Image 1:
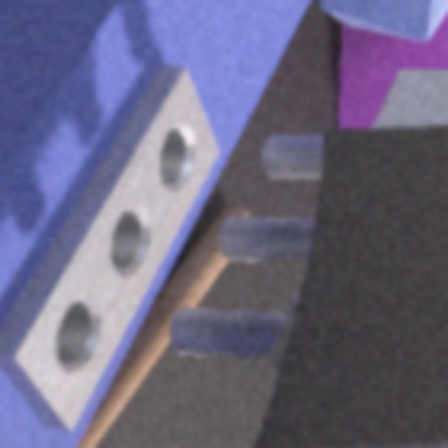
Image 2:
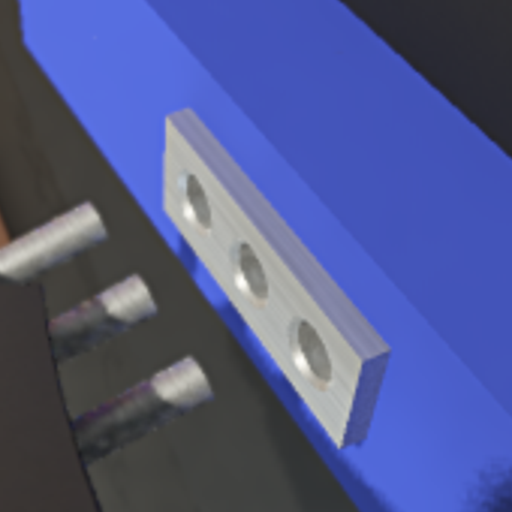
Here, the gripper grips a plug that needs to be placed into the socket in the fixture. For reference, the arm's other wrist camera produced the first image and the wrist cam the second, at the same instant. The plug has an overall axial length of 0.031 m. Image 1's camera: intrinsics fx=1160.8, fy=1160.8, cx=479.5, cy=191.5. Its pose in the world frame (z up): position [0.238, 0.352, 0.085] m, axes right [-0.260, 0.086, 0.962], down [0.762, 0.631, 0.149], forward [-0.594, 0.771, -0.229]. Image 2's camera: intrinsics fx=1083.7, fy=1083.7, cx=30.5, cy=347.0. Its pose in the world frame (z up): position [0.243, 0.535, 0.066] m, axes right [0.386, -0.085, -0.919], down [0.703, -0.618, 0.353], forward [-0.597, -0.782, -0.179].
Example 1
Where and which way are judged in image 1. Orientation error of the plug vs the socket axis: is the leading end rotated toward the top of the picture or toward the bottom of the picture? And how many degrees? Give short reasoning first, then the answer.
Leading end at (231, 238)
10 mm back along its center line: (313, 241)
If it were straight, that would be at (319, 253)
The difference has a component of 10.8 px toward the top of the picture
At about 9.67 px/mm, that's 10.8 / 9.67 = 1.1 mm
Its tail end leans asin(1.1 / 10) = 6° that way, so its leading end points toward the bottom of the picture
Final answer: Down, 6 degrees
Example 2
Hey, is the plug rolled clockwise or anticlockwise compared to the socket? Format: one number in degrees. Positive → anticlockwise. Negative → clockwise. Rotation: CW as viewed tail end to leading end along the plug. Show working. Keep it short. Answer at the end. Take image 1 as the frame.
Across its leading end, its midline runs from (174, 348) to (281, 142)
Matched to the socket, that would run from (176, 350) to (280, 140)
So it's rolled about 2° clockwise
Final answer: -2
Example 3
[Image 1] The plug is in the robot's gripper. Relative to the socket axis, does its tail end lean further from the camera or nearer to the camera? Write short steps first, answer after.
If it were straight, the plug would be seen about 65° from end-on
It's seen about 55° from end-on
Its tail end leans 65 - 55 = 10° nearer to the camera, so its leading end points further from the camera
Final answer: Nearer
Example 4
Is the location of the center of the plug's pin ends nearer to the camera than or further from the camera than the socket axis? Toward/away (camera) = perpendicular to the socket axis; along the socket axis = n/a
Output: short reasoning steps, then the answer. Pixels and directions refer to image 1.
Image 1: leading end at (231, 238), socket at (131, 240)
Image 2: leading end at (146, 294), socket at (248, 274)
Let g be the gap along the axis, d the offset away from image 1's camera, and s the offset downward in image 1
s ≈ -2.1 mm
In image 1 it looks 10.0 mm out along the axis: 0.87 g + 0.49 d = 10.0
In image 2 it looks -1.9 mm across the axis (down is positive): -0.94 d + 0.35 s = -1.9
Solving: g = 10.8 mm, d = 1.2 mm
Final answer: Further
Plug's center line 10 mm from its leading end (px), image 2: (63, 339)
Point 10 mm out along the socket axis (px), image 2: (163, 306)
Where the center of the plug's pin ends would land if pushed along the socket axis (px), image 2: (236, 260)
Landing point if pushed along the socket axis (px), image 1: (140, 222)
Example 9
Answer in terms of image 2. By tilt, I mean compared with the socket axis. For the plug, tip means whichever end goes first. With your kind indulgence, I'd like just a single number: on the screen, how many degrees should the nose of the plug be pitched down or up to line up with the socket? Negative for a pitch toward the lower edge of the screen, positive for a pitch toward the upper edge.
-7°
